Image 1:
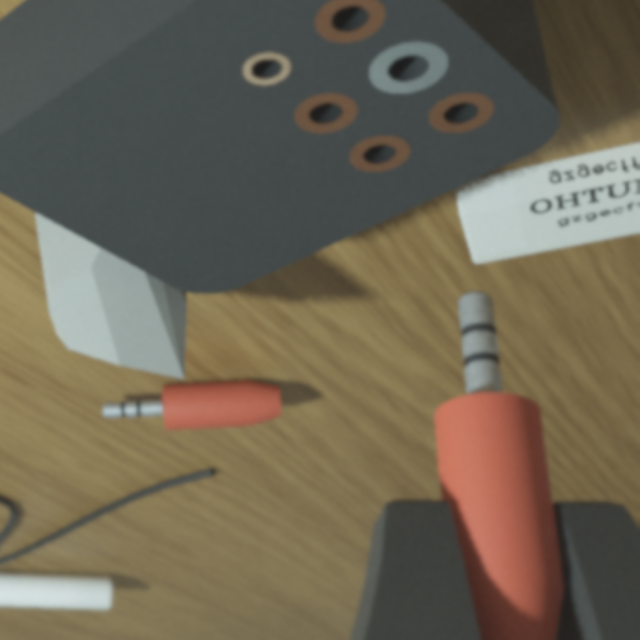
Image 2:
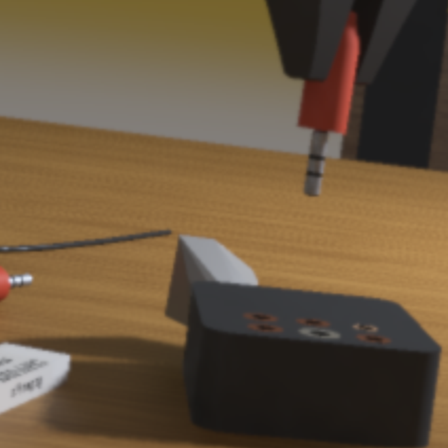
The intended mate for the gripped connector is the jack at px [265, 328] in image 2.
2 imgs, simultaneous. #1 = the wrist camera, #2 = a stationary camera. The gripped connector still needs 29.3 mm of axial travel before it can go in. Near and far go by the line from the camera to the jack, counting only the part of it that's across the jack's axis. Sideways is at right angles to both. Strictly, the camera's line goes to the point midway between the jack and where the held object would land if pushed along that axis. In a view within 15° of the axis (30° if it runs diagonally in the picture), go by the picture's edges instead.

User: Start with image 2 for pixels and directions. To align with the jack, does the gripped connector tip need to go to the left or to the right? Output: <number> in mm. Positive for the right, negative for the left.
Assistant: -6.1

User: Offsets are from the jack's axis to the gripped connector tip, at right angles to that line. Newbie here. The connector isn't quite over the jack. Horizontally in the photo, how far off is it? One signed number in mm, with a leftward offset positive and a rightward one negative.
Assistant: -6.1 mm

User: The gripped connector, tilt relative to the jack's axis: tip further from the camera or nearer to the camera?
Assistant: nearer
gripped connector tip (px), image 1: [475, 296]
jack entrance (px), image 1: [461, 113]
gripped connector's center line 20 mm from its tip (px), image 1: [492, 468]
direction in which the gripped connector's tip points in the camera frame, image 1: [0.09, -0.87, 0.48]
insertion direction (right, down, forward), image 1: [0.03, -0.87, 0.49]
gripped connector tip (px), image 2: [310, 195]
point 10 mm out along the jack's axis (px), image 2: [271, 282]
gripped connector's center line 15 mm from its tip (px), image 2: [321, 125]
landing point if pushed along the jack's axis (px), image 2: [293, 331]
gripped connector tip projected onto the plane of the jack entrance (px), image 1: [439, 87]
